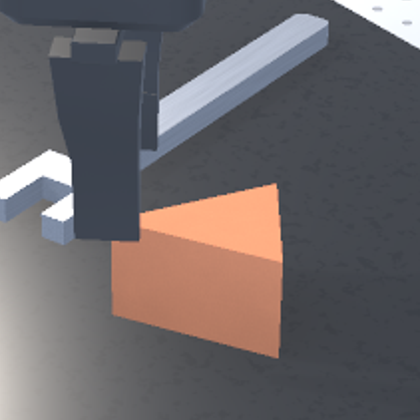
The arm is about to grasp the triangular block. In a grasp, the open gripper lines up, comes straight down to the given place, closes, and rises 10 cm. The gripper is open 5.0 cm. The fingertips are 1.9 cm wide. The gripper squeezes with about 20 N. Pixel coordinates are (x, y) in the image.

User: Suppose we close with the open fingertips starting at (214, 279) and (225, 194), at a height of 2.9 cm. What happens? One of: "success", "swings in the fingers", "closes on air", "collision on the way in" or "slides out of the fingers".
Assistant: success
